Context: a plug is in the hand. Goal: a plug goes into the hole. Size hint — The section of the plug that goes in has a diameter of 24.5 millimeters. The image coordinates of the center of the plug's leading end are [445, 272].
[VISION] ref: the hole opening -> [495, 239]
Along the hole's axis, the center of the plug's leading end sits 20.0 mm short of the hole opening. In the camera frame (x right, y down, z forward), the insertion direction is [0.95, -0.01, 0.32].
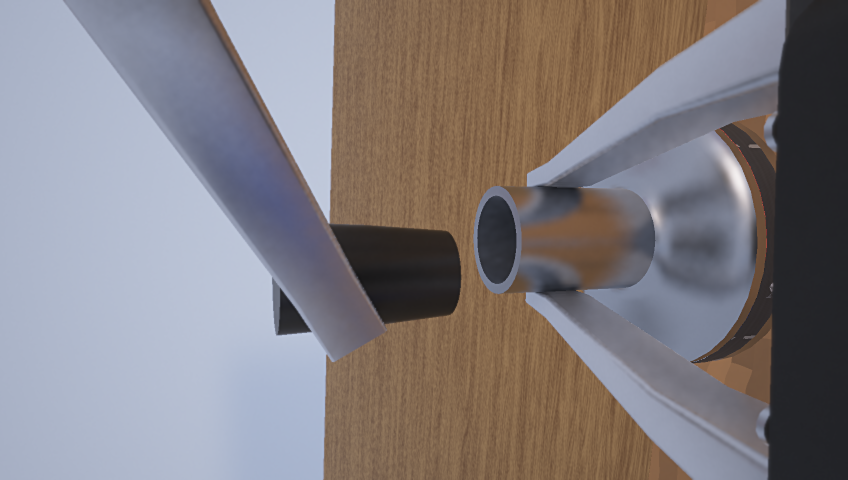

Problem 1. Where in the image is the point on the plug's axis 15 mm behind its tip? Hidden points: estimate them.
[387, 274]
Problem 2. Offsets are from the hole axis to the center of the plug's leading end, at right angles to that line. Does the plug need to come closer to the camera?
No.
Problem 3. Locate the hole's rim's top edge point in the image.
[494, 195]
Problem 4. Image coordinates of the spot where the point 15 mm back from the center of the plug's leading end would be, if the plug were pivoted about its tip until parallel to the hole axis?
[387, 274]
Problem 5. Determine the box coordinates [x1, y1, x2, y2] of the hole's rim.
[477, 195, 516, 284]
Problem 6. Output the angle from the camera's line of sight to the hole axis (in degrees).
64
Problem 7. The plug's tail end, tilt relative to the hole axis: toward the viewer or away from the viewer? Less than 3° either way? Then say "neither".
neither
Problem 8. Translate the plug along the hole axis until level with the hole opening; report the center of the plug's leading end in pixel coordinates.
[515, 270]
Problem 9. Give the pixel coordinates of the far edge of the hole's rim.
[477, 241]
